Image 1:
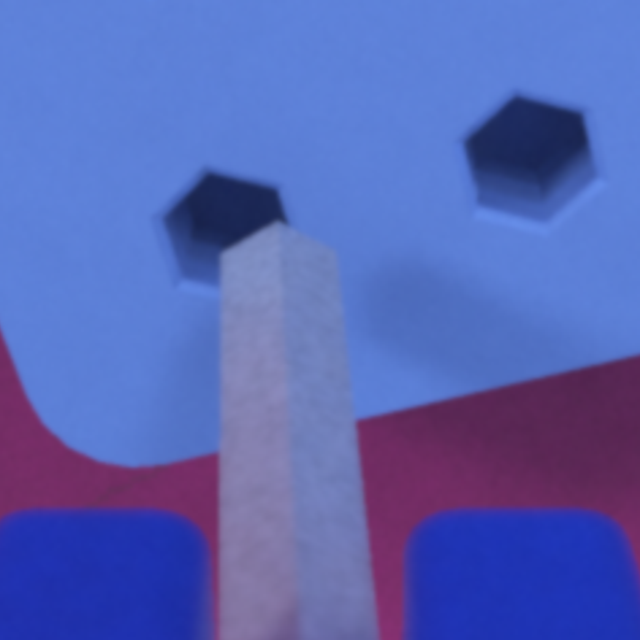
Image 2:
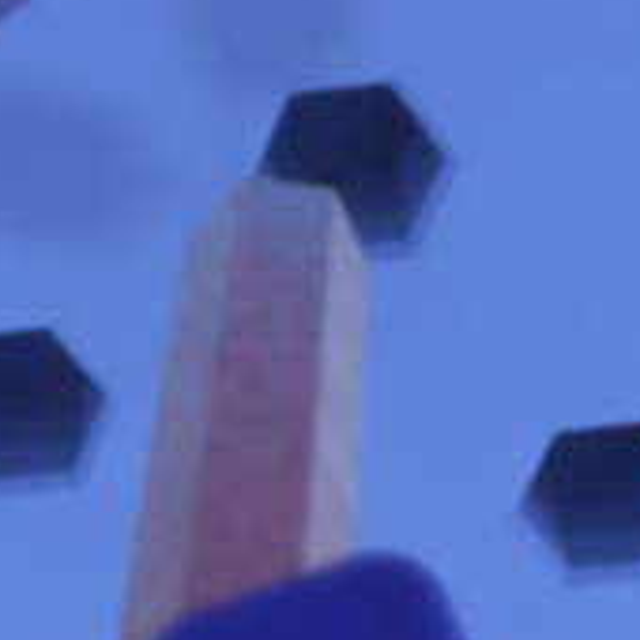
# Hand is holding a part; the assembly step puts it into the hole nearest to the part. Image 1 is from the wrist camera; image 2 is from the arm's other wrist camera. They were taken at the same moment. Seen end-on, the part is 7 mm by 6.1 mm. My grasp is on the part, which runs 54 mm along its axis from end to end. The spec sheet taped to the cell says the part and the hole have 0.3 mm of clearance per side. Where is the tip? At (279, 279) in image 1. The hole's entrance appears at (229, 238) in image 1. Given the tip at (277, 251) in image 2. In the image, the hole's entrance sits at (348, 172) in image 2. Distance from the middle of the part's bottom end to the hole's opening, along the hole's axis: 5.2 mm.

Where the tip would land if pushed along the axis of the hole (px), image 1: (283, 239)
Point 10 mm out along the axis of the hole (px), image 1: (218, 317)
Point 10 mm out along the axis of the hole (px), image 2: (354, 277)
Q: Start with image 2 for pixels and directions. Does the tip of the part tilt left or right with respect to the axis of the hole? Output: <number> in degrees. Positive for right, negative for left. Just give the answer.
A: 3
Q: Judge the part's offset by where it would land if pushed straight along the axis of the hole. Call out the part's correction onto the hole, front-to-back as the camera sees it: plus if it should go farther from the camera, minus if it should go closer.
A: -1 mm
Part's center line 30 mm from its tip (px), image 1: (294, 575)
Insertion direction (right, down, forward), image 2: [0.00, -0.54, 0.84]
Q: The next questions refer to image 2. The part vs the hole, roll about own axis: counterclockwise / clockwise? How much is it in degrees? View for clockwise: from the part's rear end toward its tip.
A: Clockwise, 15°
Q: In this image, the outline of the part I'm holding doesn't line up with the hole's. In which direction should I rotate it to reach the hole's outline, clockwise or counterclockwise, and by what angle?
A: Counterclockwise, 15°.
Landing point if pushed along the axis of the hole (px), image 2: (277, 198)
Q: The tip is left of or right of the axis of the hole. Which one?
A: Left
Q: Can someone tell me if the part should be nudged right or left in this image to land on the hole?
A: It should be nudged right.
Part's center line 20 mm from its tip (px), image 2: (247, 518)
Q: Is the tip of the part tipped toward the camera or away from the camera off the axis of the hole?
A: Toward
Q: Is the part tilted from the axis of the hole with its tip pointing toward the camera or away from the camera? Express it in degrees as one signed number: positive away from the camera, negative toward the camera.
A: -2
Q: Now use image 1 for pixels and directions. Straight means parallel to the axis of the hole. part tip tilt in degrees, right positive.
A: -3
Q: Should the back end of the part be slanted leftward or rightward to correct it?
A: It should be slanted leftward.
